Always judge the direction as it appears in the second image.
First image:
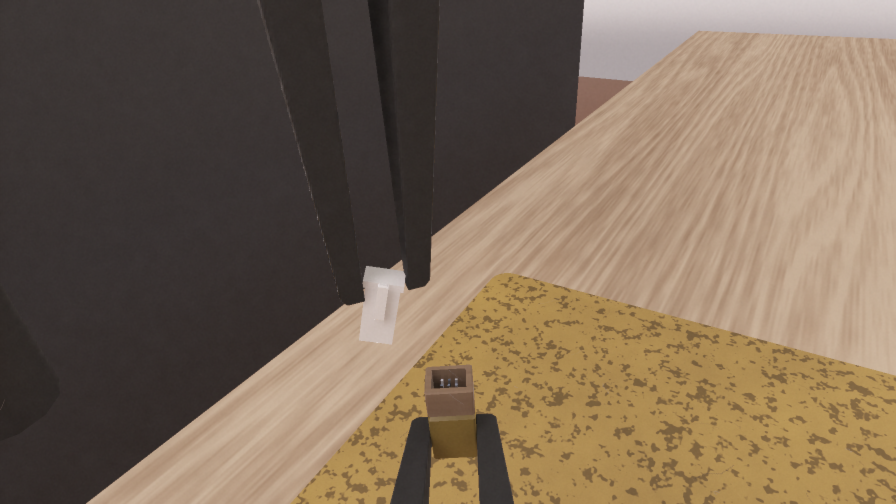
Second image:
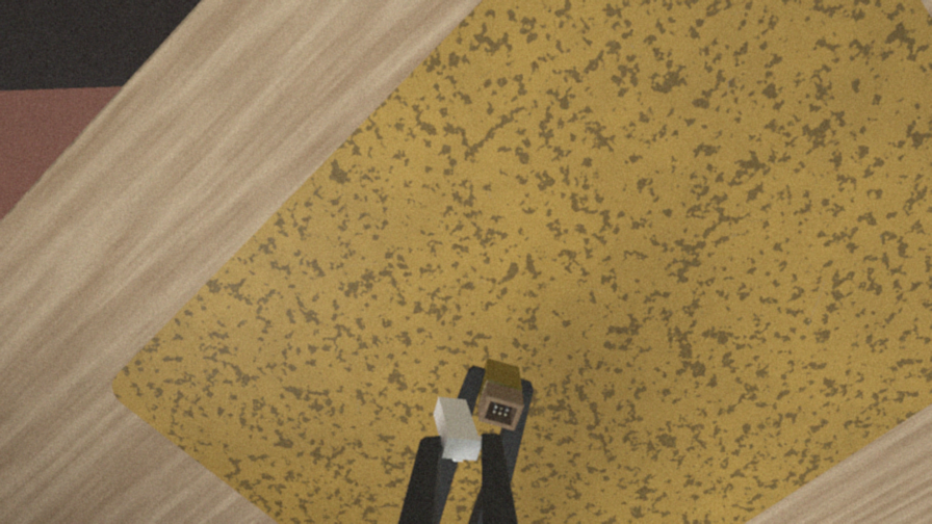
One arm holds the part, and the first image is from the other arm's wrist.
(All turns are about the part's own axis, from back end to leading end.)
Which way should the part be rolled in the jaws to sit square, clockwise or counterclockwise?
counterclockwise
